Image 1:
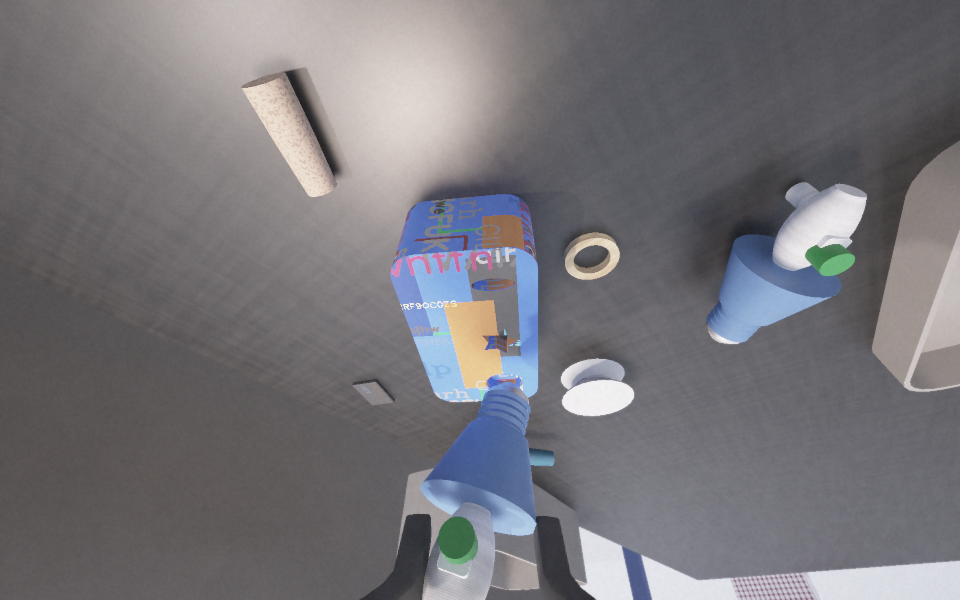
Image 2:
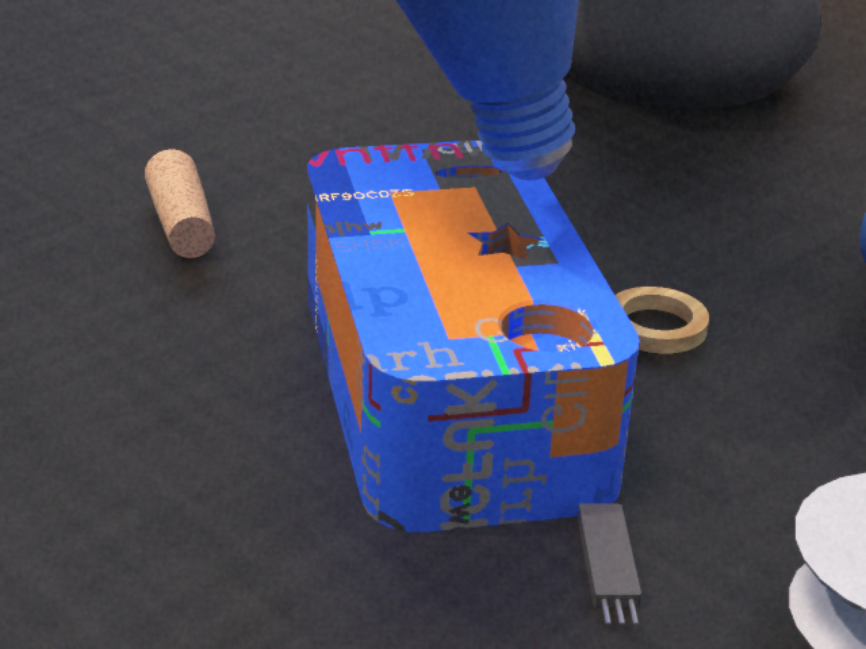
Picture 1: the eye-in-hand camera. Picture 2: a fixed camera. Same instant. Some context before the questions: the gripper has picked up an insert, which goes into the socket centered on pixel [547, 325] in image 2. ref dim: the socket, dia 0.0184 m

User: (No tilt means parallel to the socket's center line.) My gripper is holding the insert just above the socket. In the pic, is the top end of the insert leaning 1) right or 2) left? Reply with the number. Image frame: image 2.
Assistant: 2
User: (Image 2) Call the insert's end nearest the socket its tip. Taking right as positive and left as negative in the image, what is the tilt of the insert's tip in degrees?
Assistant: 16°
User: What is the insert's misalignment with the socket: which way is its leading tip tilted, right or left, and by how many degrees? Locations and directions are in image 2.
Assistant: Right, 16 degrees
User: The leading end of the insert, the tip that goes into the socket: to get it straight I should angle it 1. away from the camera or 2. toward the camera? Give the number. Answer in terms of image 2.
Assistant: 2
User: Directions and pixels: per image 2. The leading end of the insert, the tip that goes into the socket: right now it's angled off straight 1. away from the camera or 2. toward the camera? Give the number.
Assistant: 1
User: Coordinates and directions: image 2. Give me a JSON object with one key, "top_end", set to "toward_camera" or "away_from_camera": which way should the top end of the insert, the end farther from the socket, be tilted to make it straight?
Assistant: {"top_end": "away_from_camera"}
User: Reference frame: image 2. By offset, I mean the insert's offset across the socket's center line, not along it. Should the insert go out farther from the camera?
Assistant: No
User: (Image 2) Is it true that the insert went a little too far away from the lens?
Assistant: Yes
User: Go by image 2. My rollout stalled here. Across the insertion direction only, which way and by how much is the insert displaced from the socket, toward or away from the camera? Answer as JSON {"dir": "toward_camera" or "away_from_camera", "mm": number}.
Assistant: {"dir": "away_from_camera", "mm": 29}
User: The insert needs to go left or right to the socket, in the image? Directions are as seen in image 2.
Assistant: Right
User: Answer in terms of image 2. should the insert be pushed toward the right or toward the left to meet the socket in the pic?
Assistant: toward the right
